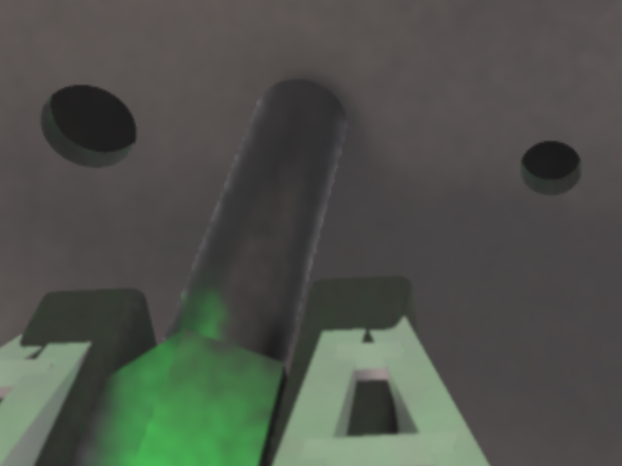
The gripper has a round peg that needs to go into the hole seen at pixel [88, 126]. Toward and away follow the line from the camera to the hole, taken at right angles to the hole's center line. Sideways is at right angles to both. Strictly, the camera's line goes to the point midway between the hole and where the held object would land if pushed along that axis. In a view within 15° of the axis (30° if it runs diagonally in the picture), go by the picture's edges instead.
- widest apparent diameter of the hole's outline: 99 px
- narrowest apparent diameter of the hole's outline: 79 px
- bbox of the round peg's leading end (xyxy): [254, 79, 346, 160]
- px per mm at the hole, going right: 10.1
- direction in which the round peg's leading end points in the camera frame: [-0.06, -0.51, 0.86]
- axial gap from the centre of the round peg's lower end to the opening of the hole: 4 mm
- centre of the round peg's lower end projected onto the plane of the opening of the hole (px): [305, 105]
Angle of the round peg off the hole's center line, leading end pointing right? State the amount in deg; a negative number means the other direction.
0.0
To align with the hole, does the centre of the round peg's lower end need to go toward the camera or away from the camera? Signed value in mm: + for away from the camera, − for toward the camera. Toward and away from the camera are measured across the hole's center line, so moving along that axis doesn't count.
13
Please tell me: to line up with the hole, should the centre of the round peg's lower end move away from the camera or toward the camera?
away
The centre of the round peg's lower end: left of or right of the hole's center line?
right
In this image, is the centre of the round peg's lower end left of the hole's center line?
no
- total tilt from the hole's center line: 0.0°
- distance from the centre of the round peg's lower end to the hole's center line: 23 mm
